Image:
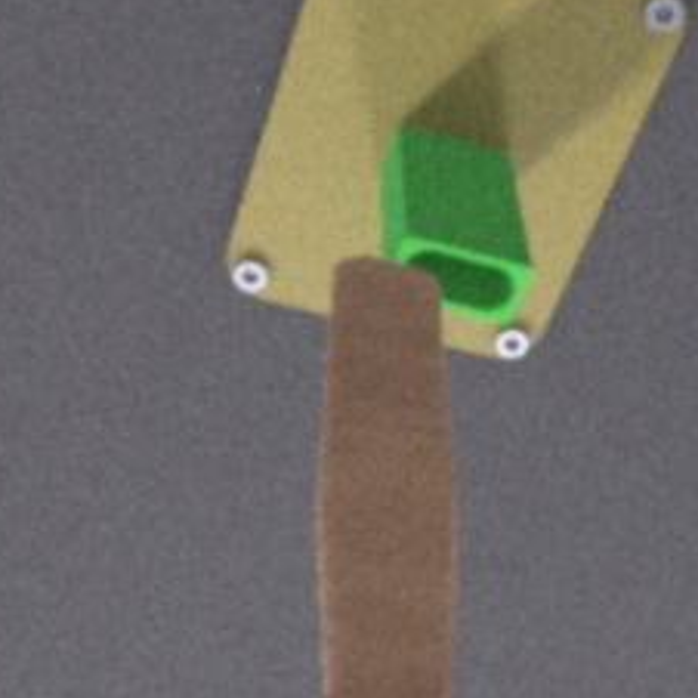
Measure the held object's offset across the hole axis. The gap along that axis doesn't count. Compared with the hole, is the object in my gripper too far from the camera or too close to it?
It's too close to the camera.

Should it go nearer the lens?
No

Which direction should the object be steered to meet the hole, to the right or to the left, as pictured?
It should be steered to the right.

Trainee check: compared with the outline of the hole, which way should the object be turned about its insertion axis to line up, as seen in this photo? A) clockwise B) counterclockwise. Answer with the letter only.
A

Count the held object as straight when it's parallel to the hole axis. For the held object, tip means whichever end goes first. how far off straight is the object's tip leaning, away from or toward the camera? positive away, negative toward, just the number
+5°

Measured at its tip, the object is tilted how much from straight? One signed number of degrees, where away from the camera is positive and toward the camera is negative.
+5°
